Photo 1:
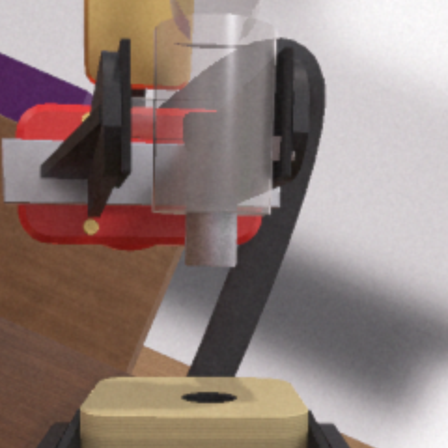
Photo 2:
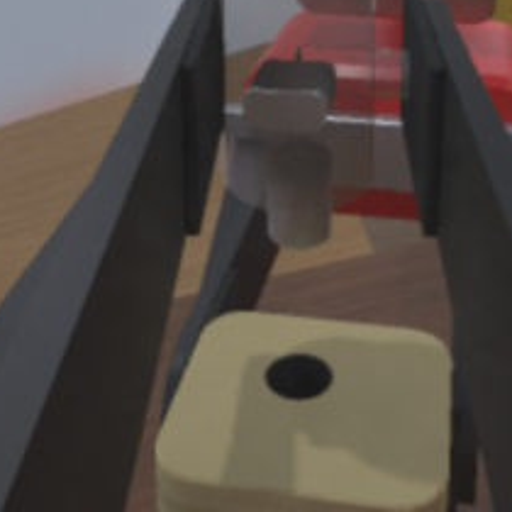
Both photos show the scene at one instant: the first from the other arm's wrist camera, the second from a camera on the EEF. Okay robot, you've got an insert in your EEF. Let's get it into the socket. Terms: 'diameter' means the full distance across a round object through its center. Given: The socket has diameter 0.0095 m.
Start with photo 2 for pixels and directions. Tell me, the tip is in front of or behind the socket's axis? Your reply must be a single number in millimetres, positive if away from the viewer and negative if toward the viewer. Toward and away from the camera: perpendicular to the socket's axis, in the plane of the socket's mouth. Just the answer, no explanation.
0.0
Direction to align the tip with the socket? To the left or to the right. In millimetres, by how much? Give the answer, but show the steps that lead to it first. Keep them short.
Tip at (299, 232), socket at (299, 376)
Gap along the axis ≈ 23.8 mm
Pushed straight in, it lands at (299, 376)
Its miss has a component of 0.1 px to the right
Scale that way ≈ 6.74 px/mm
Offset = 0.1 / 6.74 = 0.0 mm
Answer: 0.0 mm
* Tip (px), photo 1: (210, 265)
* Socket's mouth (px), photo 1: (209, 397)
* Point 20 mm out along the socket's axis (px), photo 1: (210, 287)
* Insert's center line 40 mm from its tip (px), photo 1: (215, 27)
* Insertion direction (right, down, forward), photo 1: [-0.01, 0.99, 0.15]
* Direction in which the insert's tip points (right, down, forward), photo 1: [-0.02, 0.99, 0.15]
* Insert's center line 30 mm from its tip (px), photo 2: (297, 33)
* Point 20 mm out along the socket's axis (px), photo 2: (299, 256)
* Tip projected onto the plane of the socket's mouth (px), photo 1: (209, 397)
